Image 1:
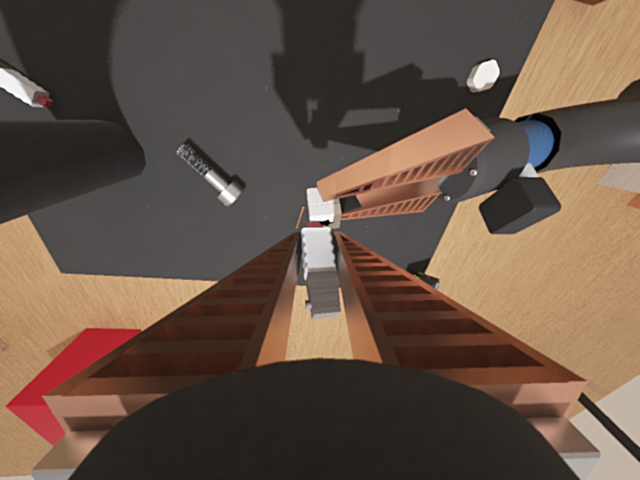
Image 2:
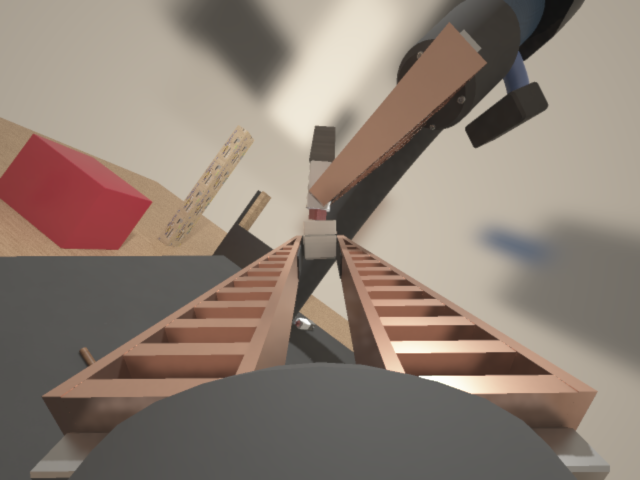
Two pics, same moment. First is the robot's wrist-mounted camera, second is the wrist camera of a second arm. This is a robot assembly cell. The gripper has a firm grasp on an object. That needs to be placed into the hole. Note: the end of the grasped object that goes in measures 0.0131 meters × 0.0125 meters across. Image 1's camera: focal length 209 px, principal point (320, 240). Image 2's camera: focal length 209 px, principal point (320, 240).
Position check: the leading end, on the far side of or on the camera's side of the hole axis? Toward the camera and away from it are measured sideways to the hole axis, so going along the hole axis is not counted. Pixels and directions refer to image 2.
far side

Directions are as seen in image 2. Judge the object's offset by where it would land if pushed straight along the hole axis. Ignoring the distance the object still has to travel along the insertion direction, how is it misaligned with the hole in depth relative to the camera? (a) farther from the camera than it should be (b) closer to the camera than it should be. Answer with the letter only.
a

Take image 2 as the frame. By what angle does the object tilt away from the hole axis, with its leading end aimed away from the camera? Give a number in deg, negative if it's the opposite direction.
0

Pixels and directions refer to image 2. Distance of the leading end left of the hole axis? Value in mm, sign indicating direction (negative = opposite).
1.0
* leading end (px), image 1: (314, 225)
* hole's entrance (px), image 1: (325, 223)
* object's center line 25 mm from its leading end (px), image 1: (317, 254)
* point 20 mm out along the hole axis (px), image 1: (329, 247)
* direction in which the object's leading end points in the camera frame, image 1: [-0.12, -0.85, 0.51]
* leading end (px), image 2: (317, 220)
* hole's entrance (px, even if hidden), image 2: (318, 221)
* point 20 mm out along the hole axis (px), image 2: (317, 192)
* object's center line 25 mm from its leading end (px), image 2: (320, 187)
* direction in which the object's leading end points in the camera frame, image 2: [-0.10, 0.99, 0.05]
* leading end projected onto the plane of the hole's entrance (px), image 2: (317, 221)
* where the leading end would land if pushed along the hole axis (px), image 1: (314, 224)
